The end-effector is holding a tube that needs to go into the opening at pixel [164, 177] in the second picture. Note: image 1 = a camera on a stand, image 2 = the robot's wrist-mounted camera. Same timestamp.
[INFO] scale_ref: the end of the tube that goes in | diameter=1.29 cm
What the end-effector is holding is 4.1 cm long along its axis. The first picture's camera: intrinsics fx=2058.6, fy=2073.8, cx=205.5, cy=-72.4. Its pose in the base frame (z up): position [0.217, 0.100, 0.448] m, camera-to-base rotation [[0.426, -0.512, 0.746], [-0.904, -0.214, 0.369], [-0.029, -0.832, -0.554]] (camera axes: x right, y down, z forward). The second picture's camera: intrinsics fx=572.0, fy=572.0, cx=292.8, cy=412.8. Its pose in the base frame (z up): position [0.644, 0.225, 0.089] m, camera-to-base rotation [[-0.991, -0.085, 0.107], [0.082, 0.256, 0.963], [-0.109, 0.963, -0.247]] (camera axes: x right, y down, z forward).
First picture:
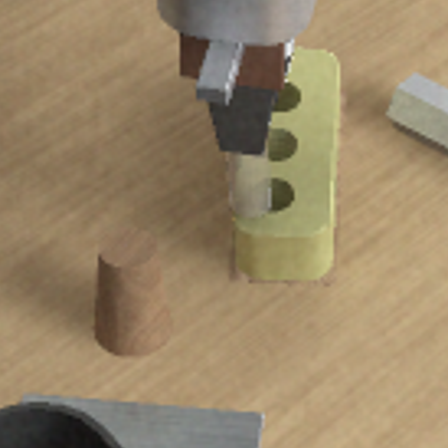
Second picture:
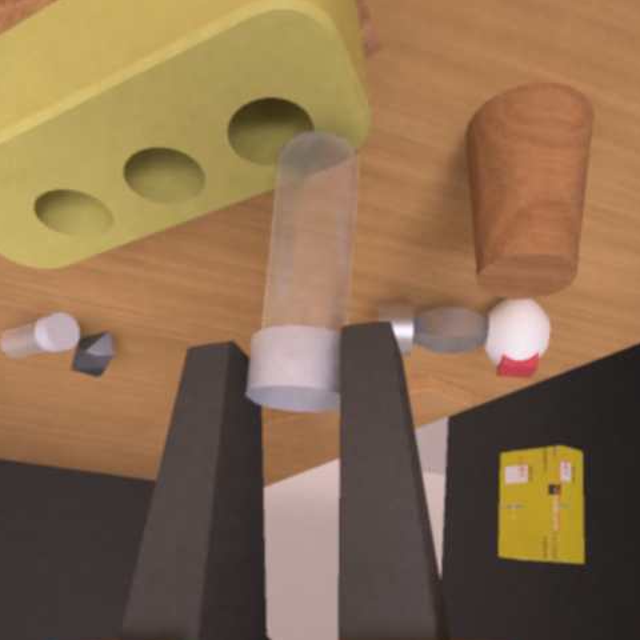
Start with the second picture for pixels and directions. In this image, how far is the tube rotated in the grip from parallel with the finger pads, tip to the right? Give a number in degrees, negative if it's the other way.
+6
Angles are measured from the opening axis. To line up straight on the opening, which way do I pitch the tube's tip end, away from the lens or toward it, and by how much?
Away from the lens, 7°
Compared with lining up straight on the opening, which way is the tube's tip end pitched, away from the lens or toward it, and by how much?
Toward the lens, 7°
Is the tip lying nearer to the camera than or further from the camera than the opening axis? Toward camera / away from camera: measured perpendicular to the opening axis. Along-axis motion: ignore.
Nearer
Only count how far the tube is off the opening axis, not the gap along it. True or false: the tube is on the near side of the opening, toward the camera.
True
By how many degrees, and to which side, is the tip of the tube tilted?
8° to the right
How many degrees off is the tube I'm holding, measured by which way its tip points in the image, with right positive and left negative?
8°
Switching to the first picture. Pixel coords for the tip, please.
(250, 205)
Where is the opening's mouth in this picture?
(276, 144)
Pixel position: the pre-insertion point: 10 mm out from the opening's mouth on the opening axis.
(276, 124)
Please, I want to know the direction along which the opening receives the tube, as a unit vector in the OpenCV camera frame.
[0.05, 0.72, 0.70]
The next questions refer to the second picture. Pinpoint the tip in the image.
(319, 155)
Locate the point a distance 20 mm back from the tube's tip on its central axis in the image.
(309, 269)
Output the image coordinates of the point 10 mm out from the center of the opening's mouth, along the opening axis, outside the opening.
(164, 227)
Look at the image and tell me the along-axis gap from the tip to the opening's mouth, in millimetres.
1
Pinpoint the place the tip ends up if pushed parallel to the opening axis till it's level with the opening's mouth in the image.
(319, 149)
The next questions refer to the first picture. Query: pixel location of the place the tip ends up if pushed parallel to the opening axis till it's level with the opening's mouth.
(251, 208)
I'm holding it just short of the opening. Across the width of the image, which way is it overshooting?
To the left.
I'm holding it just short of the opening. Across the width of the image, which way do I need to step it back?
To the right.
